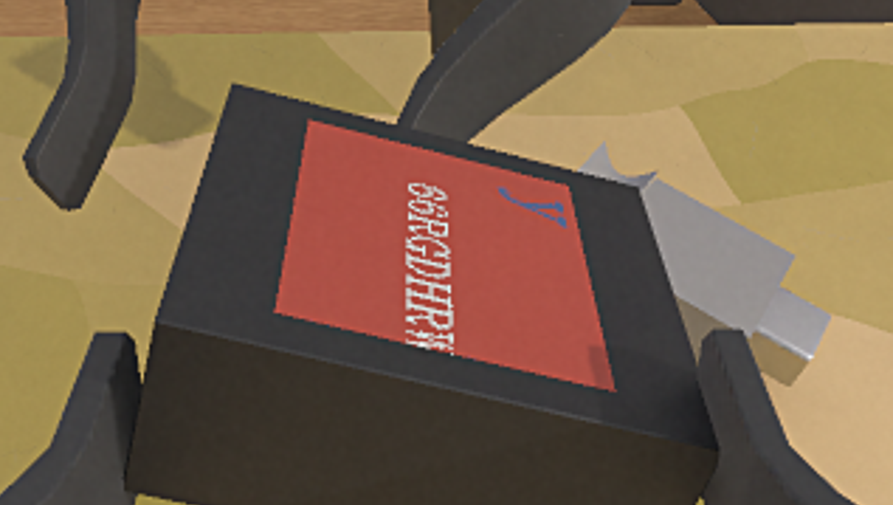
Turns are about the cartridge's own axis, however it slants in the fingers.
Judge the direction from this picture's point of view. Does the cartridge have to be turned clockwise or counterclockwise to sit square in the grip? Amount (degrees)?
counterclockwise, 16°
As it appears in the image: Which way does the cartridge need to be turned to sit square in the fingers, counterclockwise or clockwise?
counterclockwise
